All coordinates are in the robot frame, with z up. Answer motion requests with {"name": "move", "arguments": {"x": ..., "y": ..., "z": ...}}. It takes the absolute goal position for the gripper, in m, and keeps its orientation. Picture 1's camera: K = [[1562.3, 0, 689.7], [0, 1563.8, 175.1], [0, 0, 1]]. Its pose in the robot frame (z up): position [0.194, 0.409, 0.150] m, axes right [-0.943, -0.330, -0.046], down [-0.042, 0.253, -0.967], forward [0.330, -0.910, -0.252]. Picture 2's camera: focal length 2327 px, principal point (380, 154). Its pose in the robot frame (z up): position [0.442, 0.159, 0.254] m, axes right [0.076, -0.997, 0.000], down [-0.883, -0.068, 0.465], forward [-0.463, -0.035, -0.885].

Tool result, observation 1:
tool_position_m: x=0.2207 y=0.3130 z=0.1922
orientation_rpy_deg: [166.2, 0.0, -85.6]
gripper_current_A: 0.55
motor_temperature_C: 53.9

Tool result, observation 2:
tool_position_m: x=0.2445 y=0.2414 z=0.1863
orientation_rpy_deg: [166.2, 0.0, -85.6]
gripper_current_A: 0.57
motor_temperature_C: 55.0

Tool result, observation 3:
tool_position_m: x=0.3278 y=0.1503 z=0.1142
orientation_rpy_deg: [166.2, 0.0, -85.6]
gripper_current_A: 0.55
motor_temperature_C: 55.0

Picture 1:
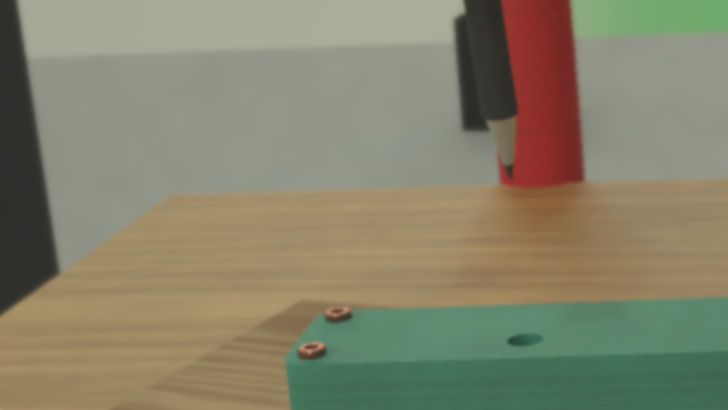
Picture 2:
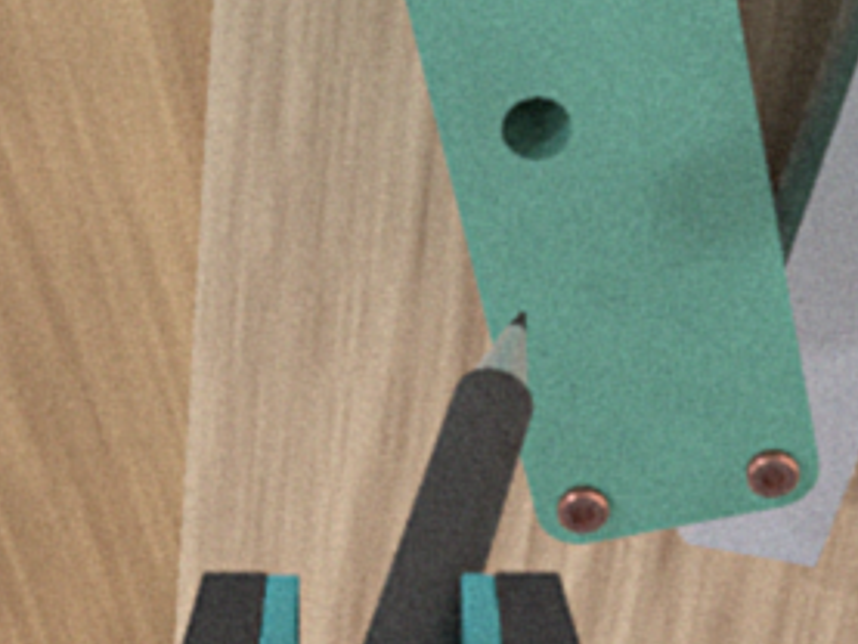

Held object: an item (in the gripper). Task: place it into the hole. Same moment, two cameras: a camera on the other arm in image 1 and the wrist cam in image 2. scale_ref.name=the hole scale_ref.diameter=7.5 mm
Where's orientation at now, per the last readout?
[166.2, 0.0, -85.6]

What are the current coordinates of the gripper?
x=0.3278 y=0.1503 z=0.1142

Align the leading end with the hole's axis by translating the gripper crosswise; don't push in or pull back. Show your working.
Now at x=0.3278 y=0.1503 z=0.1142
Move by x=0.0013 y=-0.0033 z=0.0000
x: 0.3278 + 0.0013 = 0.3291
y: 0.1503 - 0.0033 = 0.1470
z: 0.1142 + 0.0000 = 0.1142
Final answer: {"name": "move", "arguments": {"x": 0.3291, "y": 0.1470, "z": 0.1142}}

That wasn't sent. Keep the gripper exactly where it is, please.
{"name": "move", "arguments": {"x": 0.3278, "y": 0.1503, "z": 0.1142}}
